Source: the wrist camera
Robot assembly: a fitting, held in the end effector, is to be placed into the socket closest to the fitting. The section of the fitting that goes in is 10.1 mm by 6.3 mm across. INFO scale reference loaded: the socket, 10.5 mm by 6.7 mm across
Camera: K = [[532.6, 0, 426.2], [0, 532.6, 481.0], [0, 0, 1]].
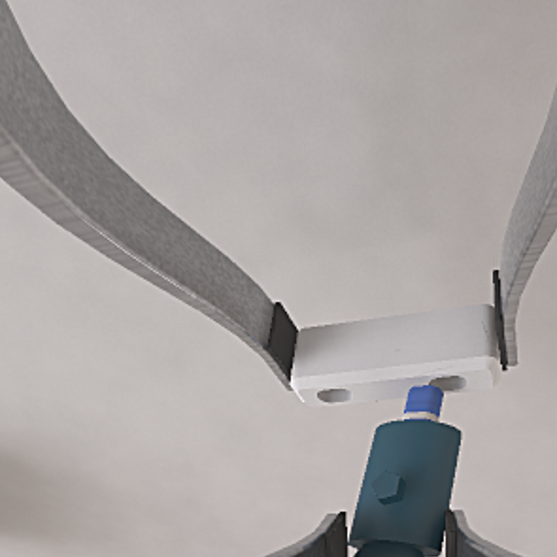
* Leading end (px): [426, 391]
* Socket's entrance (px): [447, 383]
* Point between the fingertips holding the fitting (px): [396, 543]
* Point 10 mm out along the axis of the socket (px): [447, 415]
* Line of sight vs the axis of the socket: 55 degrees
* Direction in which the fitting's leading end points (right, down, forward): [0.18, -0.91, 0.38]
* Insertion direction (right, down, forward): [0.02, -0.91, 0.41]

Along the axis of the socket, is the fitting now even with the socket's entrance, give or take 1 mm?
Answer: Yes
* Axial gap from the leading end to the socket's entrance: 0.9 mm
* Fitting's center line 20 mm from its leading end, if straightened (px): [425, 456]
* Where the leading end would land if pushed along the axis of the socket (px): [426, 388]
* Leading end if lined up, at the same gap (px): [447, 386]

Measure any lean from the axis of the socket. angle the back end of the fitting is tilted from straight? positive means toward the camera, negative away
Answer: -2°

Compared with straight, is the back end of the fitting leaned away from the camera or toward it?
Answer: Away from the camera

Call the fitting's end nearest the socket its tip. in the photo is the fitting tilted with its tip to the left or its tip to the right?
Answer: right

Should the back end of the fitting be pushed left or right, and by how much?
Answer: Right, 9°

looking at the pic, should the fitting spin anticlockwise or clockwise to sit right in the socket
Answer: clockwise

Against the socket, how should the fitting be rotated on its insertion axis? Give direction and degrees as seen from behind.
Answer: Clockwise 9°

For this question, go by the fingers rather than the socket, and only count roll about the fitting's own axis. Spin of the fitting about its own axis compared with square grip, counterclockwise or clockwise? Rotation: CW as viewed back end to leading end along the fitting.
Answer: Counterclockwise

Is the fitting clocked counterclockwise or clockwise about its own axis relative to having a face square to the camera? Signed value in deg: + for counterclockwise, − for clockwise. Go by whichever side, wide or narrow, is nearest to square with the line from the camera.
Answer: 27

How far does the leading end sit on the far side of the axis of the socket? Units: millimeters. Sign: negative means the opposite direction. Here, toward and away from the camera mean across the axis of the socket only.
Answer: 2.5

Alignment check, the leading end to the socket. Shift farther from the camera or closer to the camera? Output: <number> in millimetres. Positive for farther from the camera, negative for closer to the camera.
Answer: -2.5
